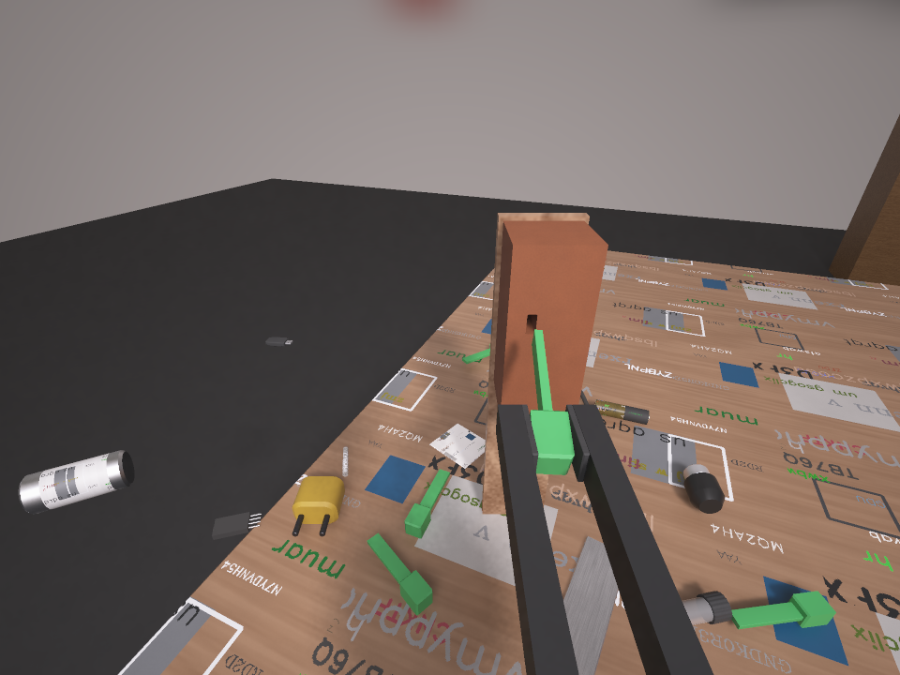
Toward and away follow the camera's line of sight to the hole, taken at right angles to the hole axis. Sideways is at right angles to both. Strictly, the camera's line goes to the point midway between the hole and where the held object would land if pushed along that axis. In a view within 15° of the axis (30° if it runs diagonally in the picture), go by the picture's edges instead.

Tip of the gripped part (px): [537, 337]
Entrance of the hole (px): [531, 324]
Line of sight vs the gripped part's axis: 46.3°
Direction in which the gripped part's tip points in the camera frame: [0.06, -0.72, 0.69]
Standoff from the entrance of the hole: 2.1 cm
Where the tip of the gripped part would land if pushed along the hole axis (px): [529, 315]
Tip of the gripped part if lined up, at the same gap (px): [539, 347]
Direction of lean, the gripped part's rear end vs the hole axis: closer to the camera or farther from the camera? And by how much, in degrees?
Farther, 13.9°
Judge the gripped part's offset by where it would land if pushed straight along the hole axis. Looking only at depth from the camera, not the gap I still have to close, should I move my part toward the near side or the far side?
Toward the far side.
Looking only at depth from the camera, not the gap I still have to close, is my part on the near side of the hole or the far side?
It's on the near side.
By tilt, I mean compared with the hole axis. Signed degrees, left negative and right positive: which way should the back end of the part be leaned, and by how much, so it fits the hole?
+9.0°
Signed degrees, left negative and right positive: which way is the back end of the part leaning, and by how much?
-9.0°
